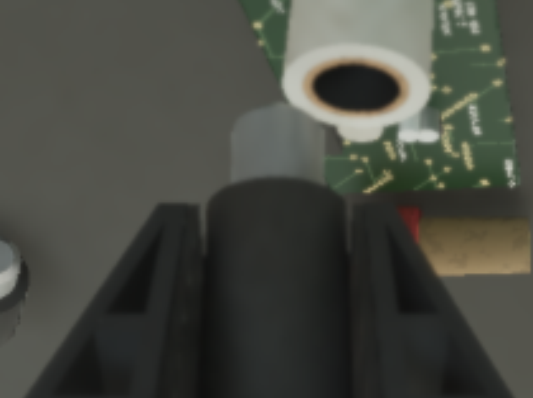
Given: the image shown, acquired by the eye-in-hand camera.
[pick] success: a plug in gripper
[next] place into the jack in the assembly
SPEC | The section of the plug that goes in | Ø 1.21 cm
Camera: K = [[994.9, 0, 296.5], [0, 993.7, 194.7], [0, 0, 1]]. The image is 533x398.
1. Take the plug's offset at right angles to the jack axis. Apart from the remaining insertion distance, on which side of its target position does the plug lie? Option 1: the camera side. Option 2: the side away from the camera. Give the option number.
1
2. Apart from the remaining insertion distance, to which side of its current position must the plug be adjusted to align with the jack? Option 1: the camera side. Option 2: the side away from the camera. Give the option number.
2
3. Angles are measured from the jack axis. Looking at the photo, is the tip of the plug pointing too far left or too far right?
It's pointing too far left.
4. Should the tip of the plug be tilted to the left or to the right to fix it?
The tip should be tilted to the right.
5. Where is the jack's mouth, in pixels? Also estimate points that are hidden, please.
x=355, y=88
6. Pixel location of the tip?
x=278, y=120
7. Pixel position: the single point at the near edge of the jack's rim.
x=359, y=62
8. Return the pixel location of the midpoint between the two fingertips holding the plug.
x=276, y=258
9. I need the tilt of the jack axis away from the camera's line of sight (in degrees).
56.1°
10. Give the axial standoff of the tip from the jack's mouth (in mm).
7.0 mm
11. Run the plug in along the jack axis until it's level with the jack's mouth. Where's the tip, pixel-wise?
x=283, y=77
